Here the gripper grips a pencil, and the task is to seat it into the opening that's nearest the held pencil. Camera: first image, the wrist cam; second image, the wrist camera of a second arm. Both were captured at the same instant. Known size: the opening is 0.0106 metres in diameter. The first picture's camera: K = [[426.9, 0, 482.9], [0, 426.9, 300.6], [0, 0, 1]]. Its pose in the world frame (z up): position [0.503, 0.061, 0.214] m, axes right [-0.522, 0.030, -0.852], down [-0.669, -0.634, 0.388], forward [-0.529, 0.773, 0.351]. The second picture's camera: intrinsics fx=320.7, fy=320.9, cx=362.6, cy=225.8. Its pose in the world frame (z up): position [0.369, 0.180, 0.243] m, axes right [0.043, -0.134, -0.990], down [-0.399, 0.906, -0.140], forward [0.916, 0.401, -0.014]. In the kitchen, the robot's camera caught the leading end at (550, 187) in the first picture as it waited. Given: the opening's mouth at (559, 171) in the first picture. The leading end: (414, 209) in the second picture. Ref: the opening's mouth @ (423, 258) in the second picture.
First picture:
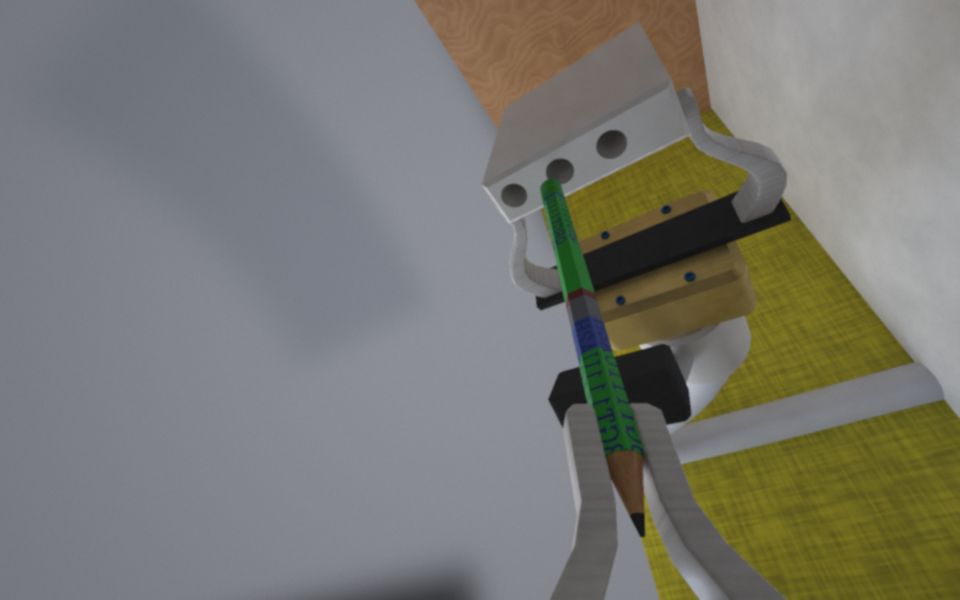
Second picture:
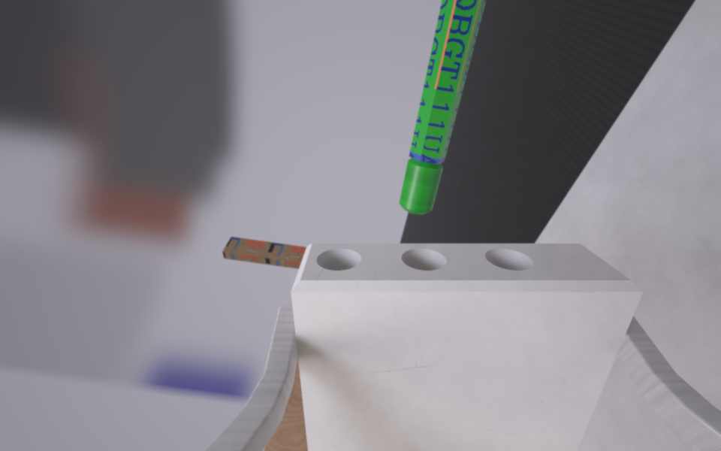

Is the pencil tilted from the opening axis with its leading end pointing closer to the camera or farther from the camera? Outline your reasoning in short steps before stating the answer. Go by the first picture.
Leading end at (550, 187)
50 mm back along its center line: (572, 270)
If it were straight, that would be at (544, 277)
The difference has a component of 7.0 px closer to the camera
At about 2.89 px/mm, that's 7.0 / 2.89 = 2.4 mm
Its back end leans asin(2.4 / 50) = 3° that way, so its leading end points farther from the camera
Answer: Farther

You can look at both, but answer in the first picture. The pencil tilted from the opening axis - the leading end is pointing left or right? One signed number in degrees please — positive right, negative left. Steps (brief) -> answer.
Leading end at (550, 187)
50 mm back along its center line: (572, 270)
If it were straight, that would be at (544, 277)
The difference has a component of 27.1 px right
At about 3.78 px/mm, that's 27.1 / 3.78 = 7.2 mm
Its back end leans asin(7.2 / 50) = 8° that way, so its leading end points left
Answer: -8

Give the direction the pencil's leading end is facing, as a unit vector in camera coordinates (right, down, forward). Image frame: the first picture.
[0.00, -0.64, 0.76]

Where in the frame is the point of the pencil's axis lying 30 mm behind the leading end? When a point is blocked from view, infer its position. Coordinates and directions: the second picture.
(449, 62)

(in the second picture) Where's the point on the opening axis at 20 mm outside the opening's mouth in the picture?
(430, 176)

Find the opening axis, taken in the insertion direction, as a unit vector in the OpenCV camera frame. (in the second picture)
[0.00, 0.92, 0.40]

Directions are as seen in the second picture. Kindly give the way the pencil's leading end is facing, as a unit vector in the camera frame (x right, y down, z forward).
[-0.15, 0.89, 0.42]

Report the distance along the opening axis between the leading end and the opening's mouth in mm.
12.0 mm

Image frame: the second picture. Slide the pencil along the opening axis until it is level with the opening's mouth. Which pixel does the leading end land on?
(411, 255)

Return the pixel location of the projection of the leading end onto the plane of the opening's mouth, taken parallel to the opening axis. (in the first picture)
(551, 171)
